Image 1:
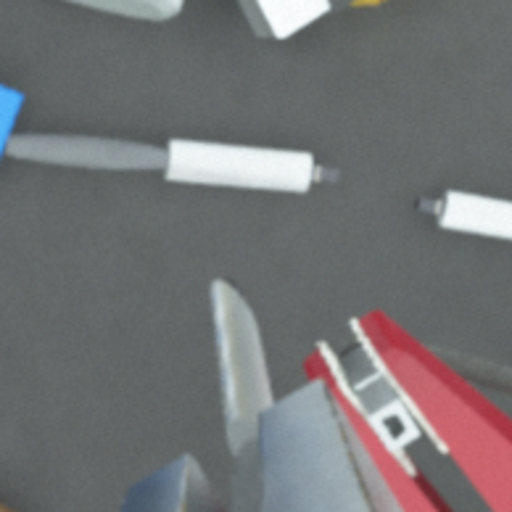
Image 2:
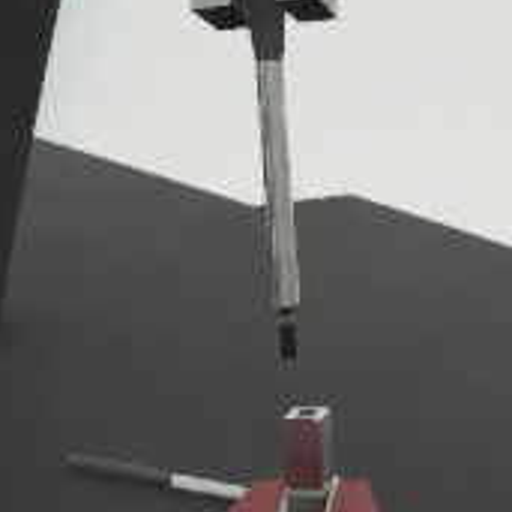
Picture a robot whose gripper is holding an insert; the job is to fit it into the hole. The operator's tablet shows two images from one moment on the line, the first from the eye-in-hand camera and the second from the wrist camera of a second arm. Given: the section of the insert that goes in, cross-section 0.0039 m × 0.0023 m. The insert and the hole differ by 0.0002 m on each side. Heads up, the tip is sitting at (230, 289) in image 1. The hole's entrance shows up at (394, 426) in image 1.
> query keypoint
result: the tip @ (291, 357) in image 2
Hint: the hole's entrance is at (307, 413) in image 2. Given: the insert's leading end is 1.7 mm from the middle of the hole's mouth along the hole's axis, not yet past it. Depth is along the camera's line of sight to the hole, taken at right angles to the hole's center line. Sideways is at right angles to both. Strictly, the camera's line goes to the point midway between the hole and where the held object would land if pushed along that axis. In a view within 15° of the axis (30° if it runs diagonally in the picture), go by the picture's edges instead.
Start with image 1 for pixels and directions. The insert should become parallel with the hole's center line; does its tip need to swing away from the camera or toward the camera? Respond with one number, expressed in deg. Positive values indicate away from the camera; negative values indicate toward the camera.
0

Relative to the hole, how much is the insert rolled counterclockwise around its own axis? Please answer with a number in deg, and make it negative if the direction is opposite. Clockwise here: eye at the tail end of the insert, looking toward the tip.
0

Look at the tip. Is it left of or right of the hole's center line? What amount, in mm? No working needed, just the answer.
Left, 13 mm

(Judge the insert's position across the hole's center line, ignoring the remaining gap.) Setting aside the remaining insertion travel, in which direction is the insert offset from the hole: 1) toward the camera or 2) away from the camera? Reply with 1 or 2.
1

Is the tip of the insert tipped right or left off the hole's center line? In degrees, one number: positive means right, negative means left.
3
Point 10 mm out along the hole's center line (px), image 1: (412, 456)
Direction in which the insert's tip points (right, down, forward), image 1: [-0.09, -0.25, 0.96]
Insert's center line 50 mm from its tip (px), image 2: (269, 58)
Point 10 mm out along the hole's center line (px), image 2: (305, 343)
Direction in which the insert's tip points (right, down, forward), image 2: [0.06, 0.97, 0.21]
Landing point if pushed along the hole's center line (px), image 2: (291, 367)
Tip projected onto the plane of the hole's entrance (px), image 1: (229, 285)
